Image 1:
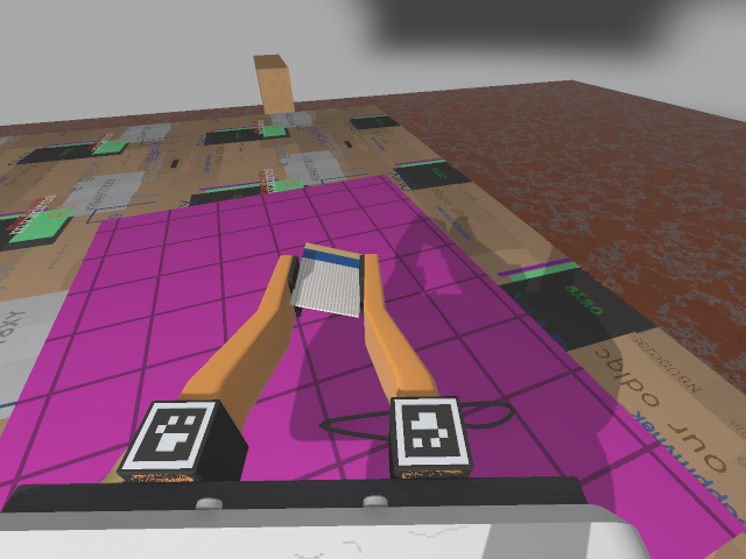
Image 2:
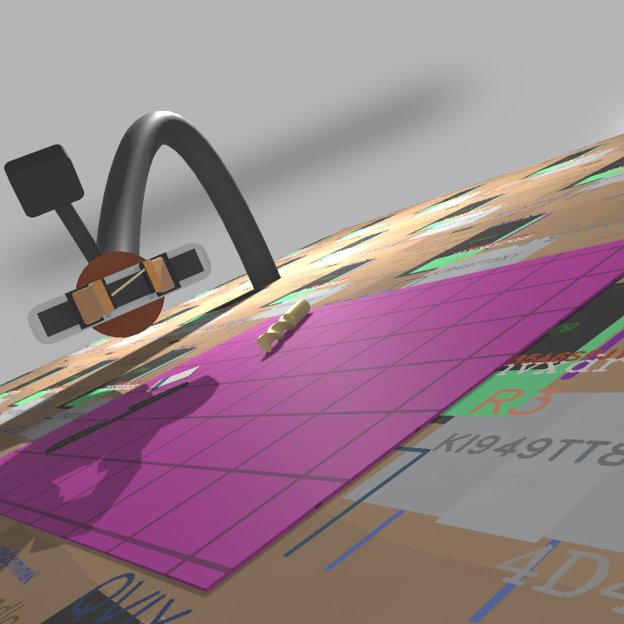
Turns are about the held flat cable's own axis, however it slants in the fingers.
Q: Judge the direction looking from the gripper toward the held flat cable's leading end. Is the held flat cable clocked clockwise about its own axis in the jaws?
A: yes
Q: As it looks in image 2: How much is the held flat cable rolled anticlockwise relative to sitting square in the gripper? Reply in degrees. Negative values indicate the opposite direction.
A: 15
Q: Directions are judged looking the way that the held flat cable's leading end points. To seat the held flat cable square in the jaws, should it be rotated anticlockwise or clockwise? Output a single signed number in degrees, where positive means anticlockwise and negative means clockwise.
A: 15
